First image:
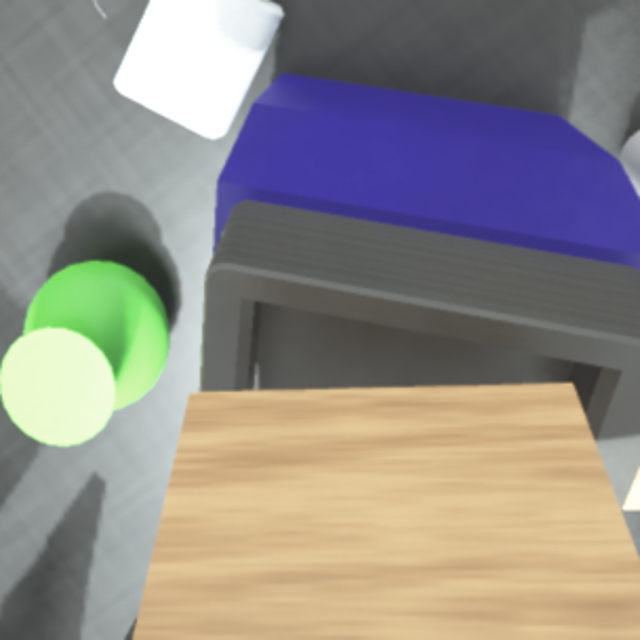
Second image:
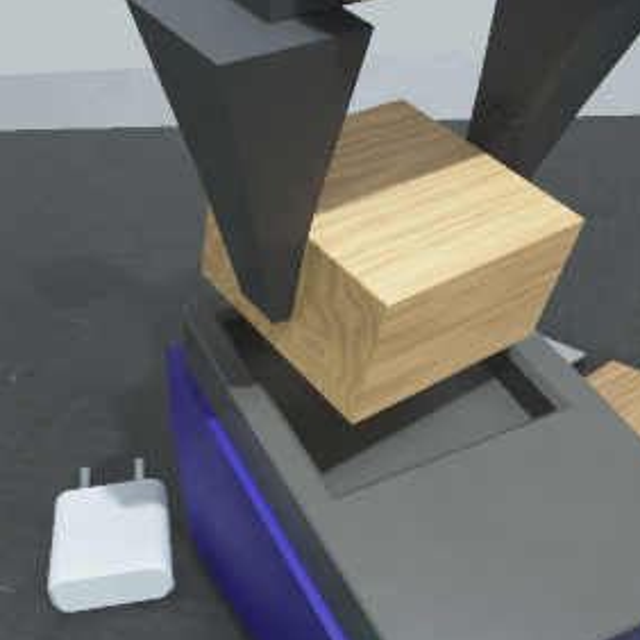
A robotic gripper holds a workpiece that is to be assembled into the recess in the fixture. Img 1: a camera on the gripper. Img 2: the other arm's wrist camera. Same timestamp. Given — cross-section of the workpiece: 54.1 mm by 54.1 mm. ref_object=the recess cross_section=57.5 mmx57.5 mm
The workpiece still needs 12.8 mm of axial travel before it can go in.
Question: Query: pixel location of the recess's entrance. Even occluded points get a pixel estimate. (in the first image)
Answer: (398, 461)

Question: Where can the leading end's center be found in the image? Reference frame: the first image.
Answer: (385, 510)

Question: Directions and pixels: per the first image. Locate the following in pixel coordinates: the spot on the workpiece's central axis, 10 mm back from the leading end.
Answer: (390, 586)

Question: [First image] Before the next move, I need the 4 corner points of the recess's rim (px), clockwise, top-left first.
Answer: (251, 309), (606, 377), (527, 595), (233, 528)

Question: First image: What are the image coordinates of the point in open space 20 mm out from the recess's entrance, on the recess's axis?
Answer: (397, 594)

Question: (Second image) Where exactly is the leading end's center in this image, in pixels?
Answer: (363, 304)

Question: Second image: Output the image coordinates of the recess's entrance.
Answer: (382, 358)

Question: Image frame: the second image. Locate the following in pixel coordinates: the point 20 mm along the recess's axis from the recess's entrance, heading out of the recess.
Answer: (394, 295)

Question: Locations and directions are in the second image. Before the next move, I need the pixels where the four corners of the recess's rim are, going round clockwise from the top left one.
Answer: (222, 316), (419, 253), (560, 403), (336, 490)

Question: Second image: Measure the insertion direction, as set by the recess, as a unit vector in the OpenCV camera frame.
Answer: [0.02, 0.67, 0.74]

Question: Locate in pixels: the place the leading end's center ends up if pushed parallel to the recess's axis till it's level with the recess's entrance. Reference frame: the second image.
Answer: (357, 343)

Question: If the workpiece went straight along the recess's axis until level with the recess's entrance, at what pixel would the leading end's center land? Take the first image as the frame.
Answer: (387, 432)

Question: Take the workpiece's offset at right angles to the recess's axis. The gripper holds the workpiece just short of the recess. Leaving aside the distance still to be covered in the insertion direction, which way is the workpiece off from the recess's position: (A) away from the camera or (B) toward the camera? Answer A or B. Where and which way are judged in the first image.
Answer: B

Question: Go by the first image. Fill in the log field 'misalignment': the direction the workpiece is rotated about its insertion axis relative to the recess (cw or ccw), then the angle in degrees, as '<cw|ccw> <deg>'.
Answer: ccw 10.4

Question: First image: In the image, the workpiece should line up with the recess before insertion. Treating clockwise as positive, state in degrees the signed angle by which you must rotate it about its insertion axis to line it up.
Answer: +10.4°

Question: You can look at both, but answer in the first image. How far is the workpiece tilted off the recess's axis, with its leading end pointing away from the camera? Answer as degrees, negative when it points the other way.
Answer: -0.9

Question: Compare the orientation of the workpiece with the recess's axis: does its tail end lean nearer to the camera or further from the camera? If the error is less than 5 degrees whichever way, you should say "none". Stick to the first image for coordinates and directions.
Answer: none

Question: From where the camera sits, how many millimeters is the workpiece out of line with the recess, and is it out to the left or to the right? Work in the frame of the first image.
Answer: 2 mm, to the left

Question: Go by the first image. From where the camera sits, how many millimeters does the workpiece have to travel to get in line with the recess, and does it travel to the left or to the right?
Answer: 2 mm, to the right

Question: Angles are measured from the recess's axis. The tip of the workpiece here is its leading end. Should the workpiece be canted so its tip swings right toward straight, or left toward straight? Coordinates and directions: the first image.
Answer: Right

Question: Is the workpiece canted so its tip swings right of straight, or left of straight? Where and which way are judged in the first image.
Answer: Left
